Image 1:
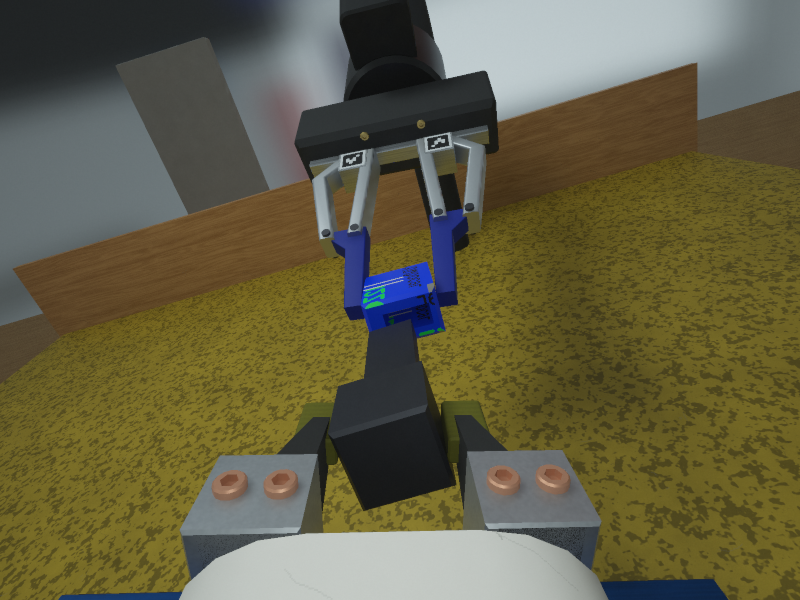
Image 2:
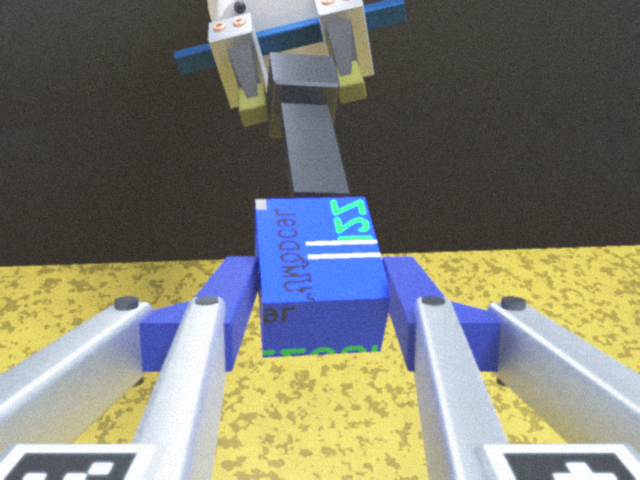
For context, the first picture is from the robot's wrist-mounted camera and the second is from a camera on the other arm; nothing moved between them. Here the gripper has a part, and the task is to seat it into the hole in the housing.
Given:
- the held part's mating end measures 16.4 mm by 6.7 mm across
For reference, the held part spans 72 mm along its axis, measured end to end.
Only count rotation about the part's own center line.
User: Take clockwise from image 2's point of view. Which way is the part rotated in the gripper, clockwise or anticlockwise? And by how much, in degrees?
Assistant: Clockwise, 18 degrees
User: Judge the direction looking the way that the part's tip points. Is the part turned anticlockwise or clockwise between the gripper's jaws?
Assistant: Anticlockwise
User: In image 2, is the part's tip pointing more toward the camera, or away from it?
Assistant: Toward
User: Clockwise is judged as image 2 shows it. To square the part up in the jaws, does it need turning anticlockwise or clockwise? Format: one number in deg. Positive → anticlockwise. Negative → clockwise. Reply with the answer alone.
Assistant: 18
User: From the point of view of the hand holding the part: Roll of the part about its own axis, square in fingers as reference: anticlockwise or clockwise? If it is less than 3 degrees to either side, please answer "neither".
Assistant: Anticlockwise
